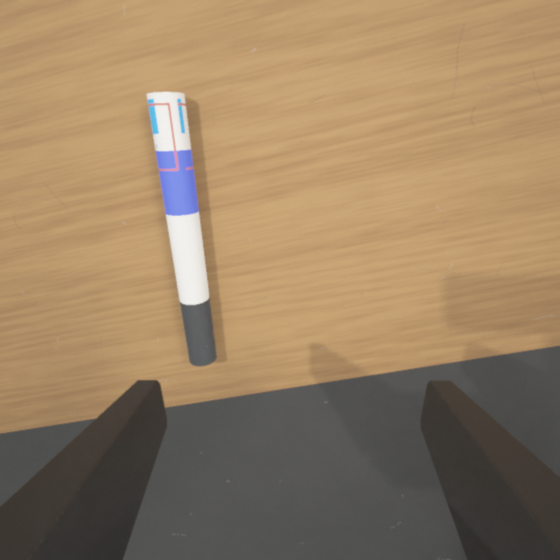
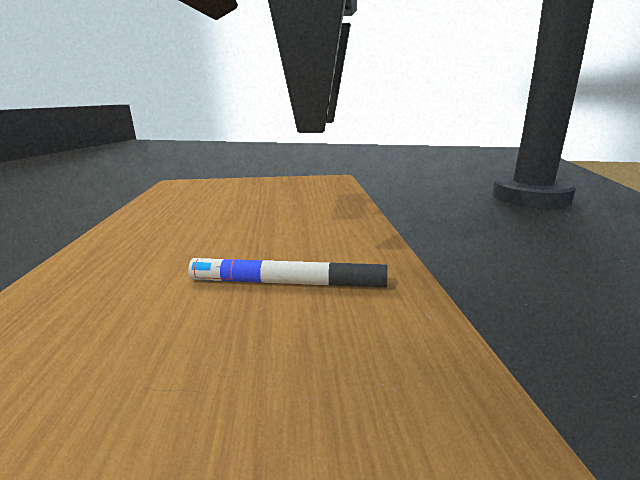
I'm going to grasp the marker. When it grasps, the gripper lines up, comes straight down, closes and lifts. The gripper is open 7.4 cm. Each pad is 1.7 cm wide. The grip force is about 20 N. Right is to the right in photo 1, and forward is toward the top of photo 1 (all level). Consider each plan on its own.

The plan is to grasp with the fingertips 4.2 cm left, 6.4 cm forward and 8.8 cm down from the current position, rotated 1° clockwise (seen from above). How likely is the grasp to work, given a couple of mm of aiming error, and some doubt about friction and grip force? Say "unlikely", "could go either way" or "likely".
unlikely

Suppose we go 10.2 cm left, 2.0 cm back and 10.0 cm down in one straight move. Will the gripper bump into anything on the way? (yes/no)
yes

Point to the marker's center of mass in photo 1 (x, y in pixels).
(187, 246)

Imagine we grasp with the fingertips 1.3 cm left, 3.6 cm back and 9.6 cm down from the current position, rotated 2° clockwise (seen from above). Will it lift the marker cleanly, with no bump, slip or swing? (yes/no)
no

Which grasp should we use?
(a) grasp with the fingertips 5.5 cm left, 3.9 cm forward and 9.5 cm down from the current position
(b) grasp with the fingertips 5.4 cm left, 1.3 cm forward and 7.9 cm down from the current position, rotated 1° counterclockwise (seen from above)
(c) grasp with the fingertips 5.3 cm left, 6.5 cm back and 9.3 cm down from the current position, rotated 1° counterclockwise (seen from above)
(a)

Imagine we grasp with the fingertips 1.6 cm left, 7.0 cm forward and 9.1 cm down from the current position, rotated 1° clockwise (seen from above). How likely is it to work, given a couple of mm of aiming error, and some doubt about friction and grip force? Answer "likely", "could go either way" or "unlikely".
unlikely
